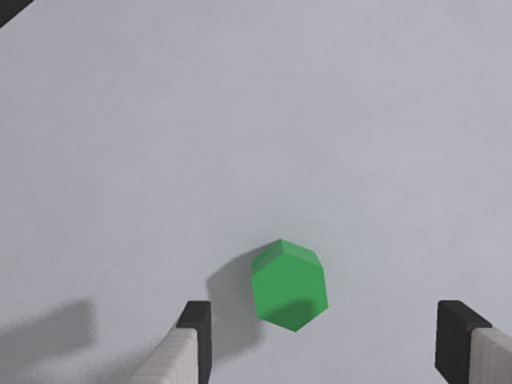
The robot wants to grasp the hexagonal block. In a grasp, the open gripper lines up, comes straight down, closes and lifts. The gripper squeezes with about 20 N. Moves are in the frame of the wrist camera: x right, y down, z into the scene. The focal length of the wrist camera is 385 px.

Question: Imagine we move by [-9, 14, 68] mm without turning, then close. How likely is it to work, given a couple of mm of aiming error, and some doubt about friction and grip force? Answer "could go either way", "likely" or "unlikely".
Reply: could go either way

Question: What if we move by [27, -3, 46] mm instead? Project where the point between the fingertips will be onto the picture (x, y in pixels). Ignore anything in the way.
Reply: [365, 291]

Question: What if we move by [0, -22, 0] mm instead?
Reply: [323, 268]
